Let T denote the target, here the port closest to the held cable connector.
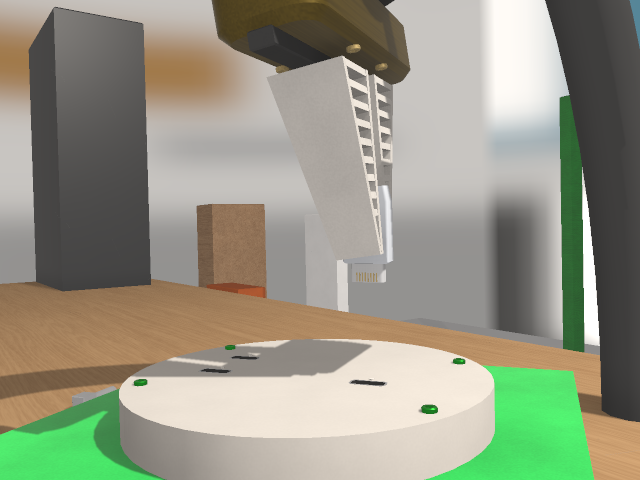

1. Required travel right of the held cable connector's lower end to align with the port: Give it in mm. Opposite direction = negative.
-1

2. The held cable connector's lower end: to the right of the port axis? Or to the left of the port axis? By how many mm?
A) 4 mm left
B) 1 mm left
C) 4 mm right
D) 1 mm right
D
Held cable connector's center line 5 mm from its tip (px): (368, 269)

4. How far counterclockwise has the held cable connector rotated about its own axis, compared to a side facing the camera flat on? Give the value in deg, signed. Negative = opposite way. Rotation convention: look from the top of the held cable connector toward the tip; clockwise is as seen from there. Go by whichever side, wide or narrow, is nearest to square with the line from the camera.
-18
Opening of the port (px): (368, 382)

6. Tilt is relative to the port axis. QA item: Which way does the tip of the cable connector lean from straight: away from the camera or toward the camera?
The tip leans 4° away from the camera.

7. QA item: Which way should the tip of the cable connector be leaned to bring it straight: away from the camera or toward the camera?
The tip should be leaned 4° toward the camera.
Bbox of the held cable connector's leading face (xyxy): [350, 280, 386, 283]
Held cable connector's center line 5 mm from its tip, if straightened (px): (368, 269)
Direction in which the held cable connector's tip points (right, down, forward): [0.03, 1.00, 0.08]
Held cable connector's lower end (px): (368, 281)
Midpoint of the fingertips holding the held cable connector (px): (364, 255)
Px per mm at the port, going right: 2.6
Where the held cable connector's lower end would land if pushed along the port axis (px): (371, 383)
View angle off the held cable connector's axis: 81 deg
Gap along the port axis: 40 mm
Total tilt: 4 deg
